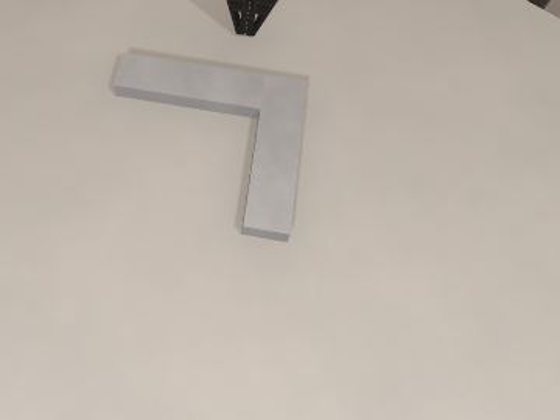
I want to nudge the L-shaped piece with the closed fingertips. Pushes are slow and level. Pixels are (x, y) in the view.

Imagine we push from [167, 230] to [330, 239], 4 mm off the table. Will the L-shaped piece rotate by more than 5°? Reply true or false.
true
